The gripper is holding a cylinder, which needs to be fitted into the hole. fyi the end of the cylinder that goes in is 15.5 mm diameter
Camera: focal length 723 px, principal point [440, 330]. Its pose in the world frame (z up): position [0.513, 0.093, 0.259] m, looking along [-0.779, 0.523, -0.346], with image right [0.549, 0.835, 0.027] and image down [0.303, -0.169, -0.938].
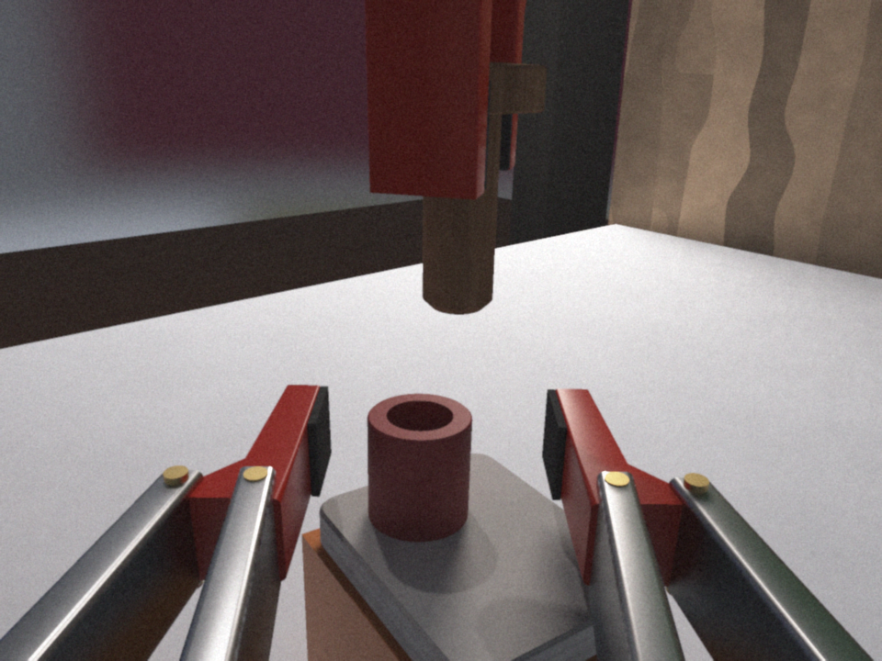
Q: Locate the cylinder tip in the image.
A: [457, 305]
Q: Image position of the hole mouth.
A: [420, 415]
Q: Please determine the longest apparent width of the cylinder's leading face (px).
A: 52
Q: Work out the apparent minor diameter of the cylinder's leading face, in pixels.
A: 18
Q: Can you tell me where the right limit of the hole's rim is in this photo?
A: [453, 416]
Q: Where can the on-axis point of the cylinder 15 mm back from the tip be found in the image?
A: [459, 239]
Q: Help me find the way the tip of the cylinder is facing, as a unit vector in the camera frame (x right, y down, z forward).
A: [-0.02, 0.93, 0.38]
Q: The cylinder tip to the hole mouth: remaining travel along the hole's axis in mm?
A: 27 mm
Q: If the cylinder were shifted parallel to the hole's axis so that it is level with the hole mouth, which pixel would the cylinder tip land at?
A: [453, 417]
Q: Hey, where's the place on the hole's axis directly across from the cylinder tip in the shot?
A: [422, 303]
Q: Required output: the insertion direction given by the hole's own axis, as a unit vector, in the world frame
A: [0.00, 0.00, -1.00]
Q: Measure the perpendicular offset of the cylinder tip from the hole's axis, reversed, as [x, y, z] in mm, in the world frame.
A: [-4.8, -6.1, 0.0]
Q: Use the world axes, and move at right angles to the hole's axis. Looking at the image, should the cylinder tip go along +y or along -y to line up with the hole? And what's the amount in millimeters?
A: 6 mm -y
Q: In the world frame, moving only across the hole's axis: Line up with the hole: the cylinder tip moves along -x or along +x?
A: -x
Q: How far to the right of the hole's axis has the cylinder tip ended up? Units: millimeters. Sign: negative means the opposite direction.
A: 8
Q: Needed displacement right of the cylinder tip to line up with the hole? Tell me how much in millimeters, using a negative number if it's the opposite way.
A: -8
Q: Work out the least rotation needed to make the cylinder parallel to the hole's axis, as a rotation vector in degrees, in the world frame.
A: [-1, -1, 0]
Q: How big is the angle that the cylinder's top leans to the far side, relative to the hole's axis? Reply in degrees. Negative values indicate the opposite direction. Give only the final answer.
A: -2
